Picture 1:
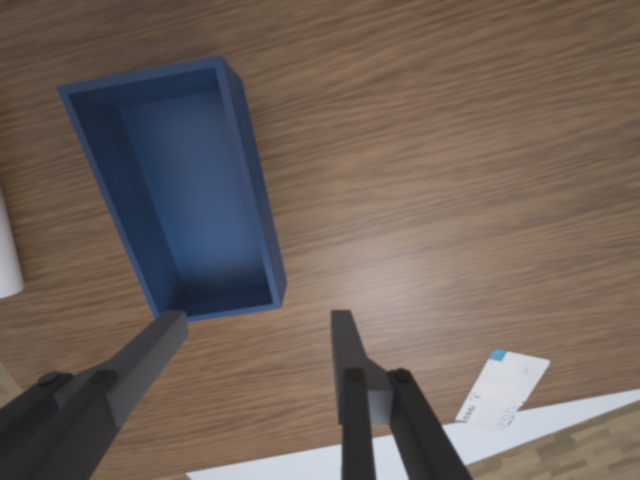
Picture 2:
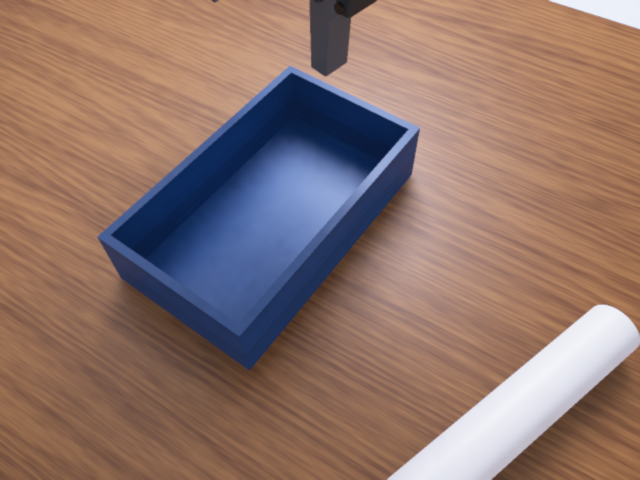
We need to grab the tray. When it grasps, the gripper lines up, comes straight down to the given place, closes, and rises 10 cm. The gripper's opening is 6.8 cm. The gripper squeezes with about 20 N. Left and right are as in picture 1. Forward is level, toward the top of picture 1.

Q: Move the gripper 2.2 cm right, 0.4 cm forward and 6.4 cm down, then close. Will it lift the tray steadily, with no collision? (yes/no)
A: yes

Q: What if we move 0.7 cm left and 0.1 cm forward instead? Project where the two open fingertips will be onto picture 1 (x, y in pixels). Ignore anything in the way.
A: (171, 321) and (315, 321)

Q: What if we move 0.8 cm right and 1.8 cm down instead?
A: (218, 302) and (343, 302)

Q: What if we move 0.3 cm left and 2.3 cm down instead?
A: (202, 298) and (323, 297)

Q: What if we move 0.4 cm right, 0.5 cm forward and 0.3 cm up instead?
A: (192, 318) and (340, 317)
